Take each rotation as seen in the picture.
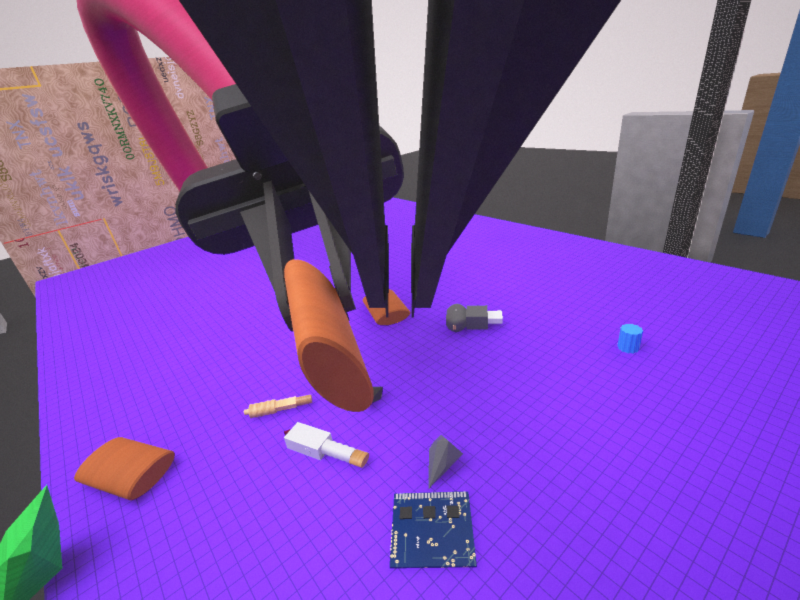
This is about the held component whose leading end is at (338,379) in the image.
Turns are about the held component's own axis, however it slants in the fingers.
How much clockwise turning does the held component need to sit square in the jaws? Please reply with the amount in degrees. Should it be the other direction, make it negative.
11.8

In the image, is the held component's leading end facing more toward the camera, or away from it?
Toward

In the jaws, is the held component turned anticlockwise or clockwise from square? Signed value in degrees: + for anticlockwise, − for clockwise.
11.8
